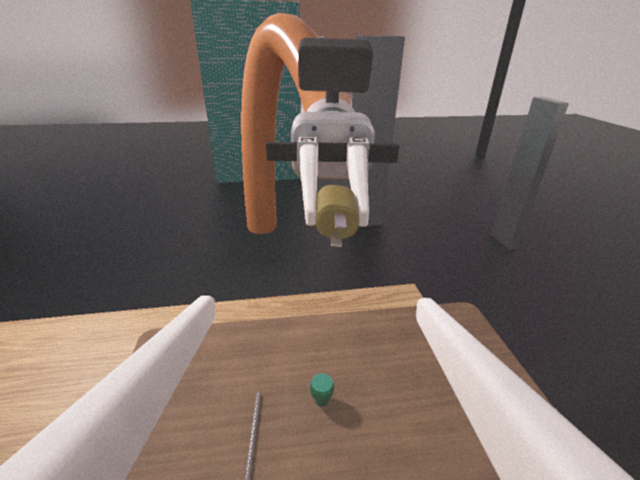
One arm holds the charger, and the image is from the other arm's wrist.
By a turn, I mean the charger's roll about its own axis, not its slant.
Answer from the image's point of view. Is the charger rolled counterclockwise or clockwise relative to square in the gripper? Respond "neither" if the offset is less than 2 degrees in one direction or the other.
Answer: clockwise
